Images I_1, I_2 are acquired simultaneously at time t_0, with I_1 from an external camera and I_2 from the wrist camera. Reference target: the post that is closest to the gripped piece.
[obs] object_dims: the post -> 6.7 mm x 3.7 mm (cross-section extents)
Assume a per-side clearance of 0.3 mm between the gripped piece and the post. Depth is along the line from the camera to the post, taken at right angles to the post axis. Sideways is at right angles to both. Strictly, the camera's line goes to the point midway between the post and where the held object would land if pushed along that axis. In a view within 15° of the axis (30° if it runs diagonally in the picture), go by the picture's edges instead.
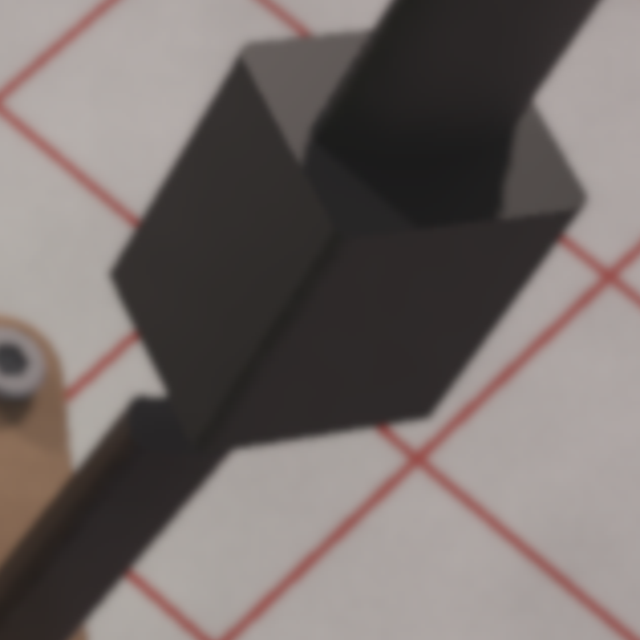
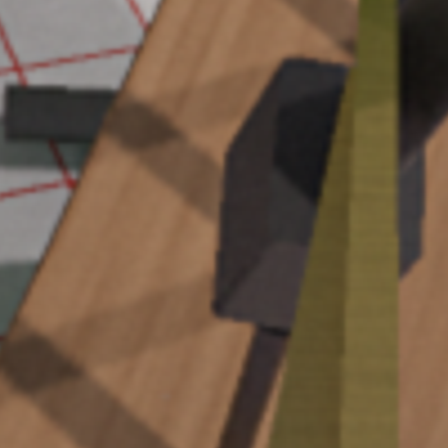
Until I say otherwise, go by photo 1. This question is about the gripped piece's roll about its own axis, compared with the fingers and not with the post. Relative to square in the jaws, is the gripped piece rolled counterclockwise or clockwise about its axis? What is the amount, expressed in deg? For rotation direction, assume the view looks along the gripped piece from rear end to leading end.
1 degree clockwise
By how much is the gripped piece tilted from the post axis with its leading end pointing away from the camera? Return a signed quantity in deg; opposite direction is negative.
-7
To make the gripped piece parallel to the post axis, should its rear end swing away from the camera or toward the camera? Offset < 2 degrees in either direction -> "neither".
toward
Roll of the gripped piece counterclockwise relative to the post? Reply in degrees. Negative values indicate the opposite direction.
16
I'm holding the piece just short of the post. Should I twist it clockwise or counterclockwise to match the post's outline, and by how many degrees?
Clockwise, 16 degrees.
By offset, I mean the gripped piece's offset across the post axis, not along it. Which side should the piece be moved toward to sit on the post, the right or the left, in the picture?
left
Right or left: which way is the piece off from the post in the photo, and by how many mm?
Right, 0.9 mm
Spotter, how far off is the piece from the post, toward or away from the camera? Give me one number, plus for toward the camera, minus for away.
+1.0 mm
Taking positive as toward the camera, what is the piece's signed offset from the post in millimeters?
+1.0 mm
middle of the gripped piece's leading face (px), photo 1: (269, 345)
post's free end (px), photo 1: (182, 425)
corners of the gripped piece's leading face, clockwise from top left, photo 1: (100, 269), (339, 237), (437, 421), (195, 460)
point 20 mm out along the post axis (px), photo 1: (320, 257)
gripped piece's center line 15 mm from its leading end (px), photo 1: (380, 177)
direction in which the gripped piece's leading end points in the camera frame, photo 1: [-0.30, 0.58, 0.76]
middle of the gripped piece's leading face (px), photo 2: (288, 239)
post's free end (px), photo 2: (284, 301)
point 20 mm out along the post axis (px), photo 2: (315, 207)
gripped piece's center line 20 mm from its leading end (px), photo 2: (352, 153)
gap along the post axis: 12.5 mm
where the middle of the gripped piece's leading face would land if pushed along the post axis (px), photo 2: (270, 295)
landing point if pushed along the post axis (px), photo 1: (185, 446)
